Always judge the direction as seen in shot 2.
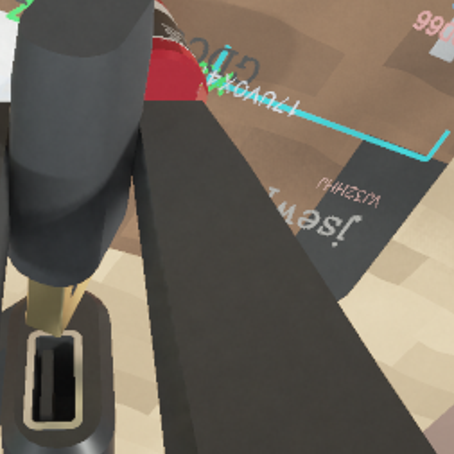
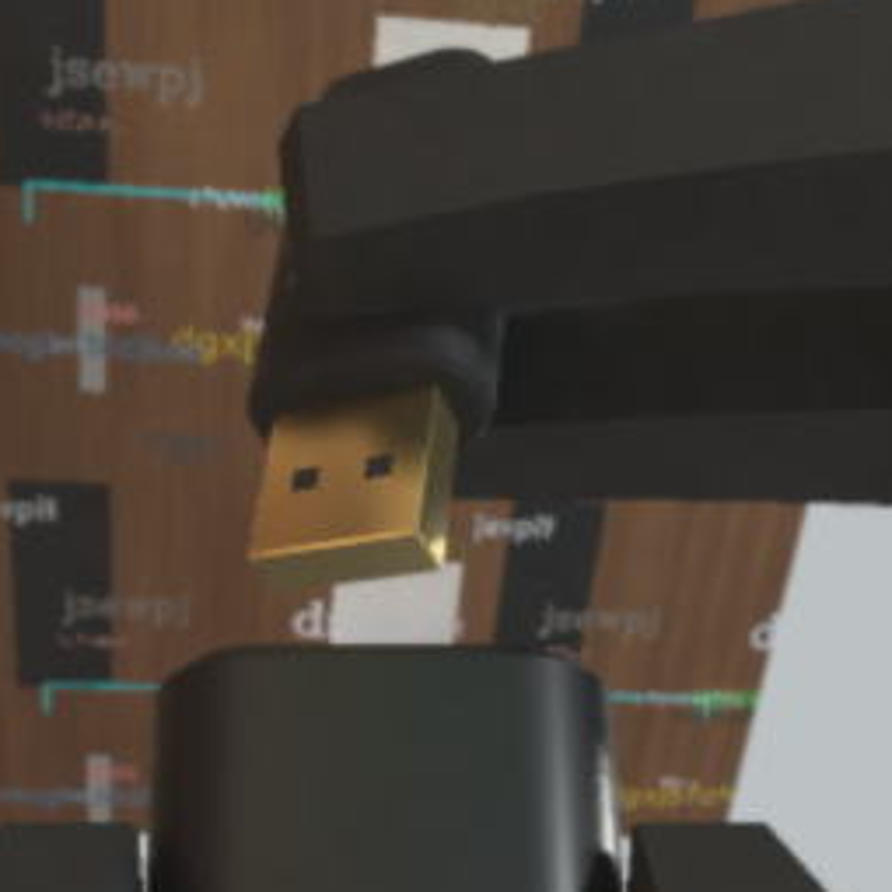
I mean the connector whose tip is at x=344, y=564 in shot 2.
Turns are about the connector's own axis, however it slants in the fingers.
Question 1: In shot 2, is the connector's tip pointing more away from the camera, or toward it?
Toward
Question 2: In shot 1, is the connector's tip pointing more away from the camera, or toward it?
Away
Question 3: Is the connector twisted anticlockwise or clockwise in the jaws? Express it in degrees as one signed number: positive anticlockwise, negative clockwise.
24
